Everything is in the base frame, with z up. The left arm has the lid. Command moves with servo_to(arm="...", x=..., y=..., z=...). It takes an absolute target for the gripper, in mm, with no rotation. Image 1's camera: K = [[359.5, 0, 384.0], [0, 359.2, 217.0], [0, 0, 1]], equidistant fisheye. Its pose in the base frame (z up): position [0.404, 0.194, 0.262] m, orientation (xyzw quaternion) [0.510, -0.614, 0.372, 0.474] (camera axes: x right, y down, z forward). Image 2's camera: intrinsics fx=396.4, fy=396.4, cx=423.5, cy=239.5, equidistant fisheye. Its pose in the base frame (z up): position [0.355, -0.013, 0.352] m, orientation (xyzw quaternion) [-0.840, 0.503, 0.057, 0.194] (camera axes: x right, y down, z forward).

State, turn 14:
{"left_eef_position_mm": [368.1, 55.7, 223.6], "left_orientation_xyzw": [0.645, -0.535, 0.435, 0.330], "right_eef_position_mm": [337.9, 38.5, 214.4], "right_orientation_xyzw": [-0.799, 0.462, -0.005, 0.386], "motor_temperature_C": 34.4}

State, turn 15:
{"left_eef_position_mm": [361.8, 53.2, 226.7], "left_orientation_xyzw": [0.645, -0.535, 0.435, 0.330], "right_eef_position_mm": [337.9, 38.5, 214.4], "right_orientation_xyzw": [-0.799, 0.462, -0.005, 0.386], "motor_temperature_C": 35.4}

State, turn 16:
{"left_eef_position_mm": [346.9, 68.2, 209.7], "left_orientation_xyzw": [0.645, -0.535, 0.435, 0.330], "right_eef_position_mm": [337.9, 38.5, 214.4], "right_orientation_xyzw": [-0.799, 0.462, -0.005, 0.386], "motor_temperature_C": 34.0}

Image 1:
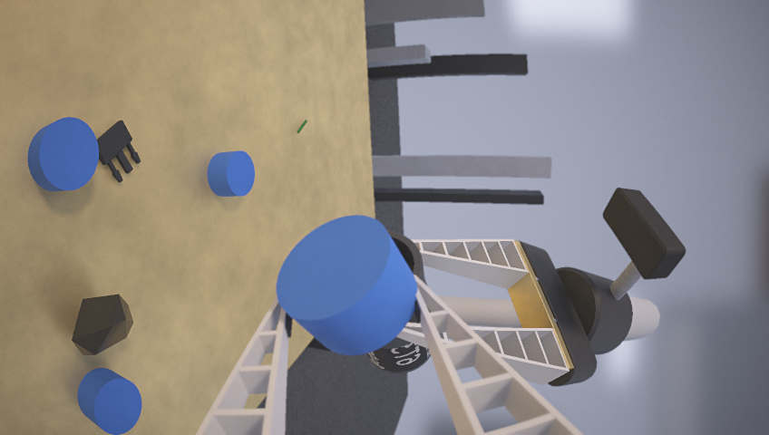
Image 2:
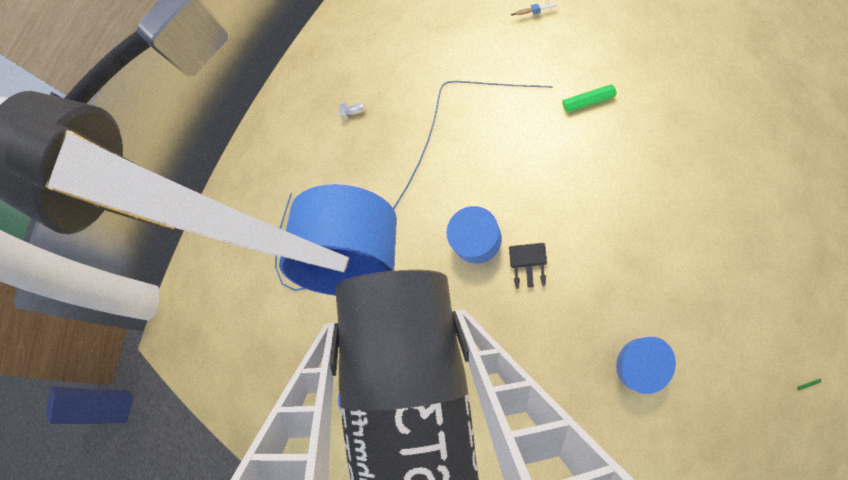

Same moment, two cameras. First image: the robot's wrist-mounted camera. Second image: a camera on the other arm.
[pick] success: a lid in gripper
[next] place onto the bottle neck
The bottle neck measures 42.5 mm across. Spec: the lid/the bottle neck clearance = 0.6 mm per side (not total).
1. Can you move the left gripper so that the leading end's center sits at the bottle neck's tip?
servo_to(arm="left", x=355.6, y=46.1, z=208.5)
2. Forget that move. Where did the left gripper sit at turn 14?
[368.1, 55.7, 223.6]
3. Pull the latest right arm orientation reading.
[-0.799, 0.462, -0.005, 0.386]
